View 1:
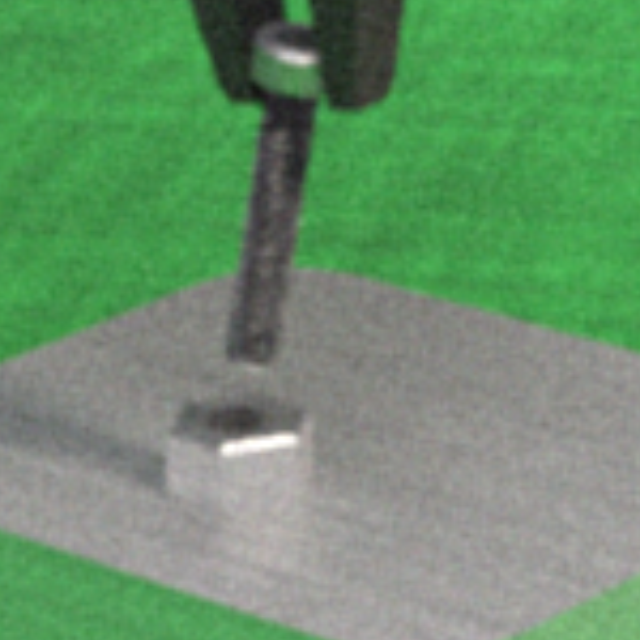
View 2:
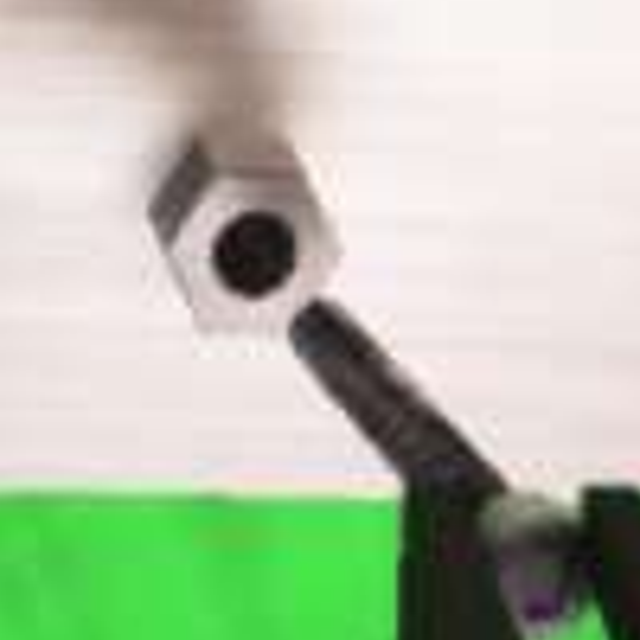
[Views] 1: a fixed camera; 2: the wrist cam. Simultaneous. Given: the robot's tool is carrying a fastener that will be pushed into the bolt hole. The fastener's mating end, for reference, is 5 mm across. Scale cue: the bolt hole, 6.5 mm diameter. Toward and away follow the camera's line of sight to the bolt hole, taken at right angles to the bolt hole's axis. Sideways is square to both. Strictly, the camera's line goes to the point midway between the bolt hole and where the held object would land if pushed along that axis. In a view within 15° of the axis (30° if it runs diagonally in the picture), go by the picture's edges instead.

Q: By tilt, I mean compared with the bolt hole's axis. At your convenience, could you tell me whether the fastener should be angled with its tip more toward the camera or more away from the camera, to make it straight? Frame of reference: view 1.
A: Toward

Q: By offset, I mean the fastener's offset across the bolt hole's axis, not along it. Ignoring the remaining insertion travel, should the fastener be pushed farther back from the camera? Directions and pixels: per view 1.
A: Yes.

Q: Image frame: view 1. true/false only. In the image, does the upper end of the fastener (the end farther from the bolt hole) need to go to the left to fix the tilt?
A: true

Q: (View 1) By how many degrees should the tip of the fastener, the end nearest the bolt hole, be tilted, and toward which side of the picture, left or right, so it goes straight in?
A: 9° to the right

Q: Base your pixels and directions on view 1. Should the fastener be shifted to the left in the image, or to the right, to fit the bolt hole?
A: It should be shifted to the left.
